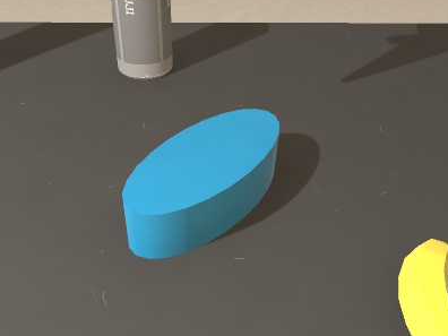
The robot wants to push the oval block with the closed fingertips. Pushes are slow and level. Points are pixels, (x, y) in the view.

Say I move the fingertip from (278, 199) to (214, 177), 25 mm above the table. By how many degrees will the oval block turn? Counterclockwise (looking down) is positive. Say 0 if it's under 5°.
0
